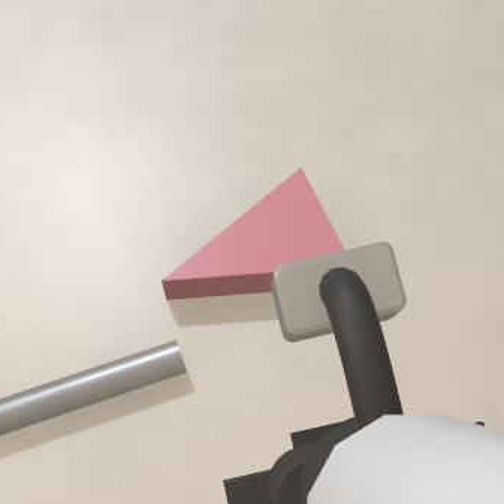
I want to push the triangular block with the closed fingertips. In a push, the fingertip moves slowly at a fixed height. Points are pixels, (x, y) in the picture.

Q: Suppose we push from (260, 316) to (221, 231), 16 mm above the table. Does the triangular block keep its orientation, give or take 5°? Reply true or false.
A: false
